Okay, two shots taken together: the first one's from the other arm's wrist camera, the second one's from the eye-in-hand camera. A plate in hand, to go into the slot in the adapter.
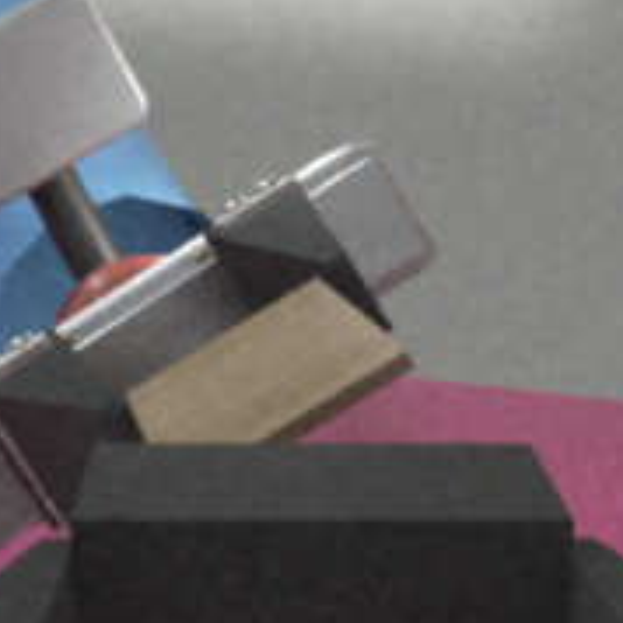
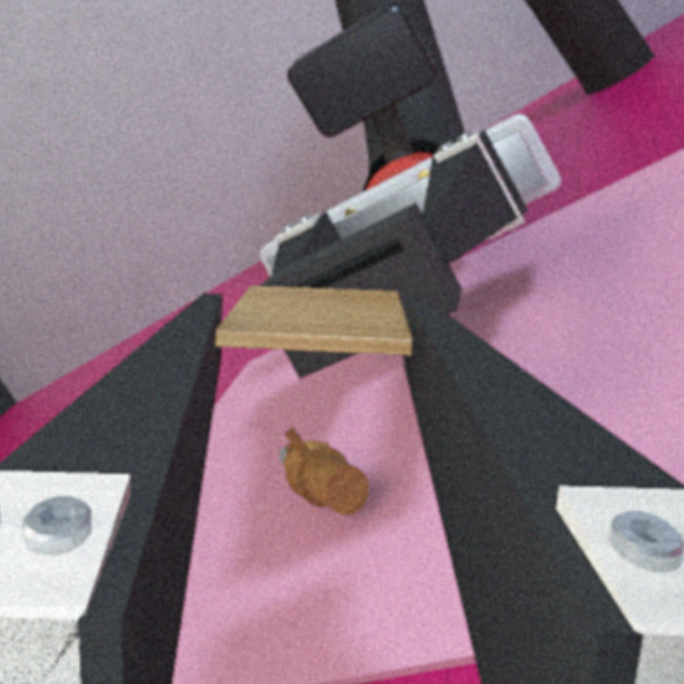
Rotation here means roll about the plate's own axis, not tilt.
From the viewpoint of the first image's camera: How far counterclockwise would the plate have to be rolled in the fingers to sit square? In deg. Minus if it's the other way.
0
